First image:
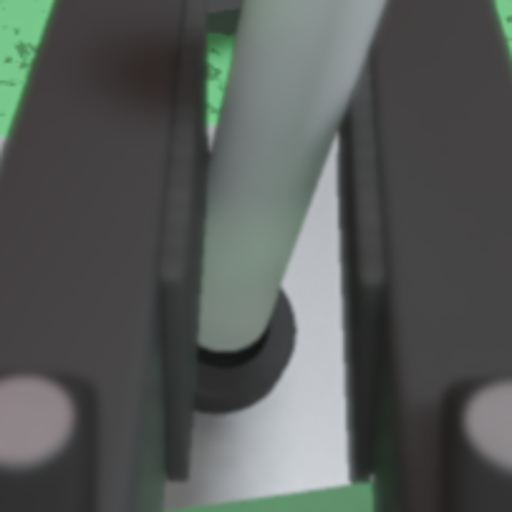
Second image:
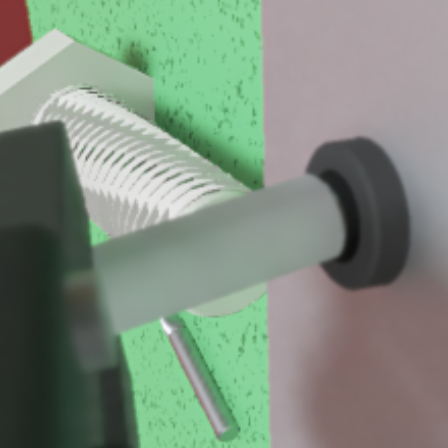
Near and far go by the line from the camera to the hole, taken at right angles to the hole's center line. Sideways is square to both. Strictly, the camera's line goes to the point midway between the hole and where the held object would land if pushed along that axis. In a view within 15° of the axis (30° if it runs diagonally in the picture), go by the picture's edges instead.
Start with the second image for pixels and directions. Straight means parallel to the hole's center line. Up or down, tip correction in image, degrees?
Down 9.1°

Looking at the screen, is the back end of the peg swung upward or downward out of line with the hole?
downward
